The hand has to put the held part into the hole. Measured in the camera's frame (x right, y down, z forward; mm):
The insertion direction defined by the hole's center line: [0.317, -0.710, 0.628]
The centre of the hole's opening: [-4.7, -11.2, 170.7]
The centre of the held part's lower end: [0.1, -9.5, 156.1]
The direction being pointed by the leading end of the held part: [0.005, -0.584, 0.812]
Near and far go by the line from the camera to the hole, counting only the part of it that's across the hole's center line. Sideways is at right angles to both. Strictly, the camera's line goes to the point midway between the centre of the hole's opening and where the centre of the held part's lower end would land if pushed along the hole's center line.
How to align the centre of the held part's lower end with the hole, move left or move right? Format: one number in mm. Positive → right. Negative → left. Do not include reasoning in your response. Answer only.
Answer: -4.4
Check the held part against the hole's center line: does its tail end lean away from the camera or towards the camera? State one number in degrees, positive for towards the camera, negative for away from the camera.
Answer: 18.4
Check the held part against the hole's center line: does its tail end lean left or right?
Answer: Right
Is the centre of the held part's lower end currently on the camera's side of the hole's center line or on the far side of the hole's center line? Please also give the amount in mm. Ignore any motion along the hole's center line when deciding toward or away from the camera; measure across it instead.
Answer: Camera's side, 11.9 mm
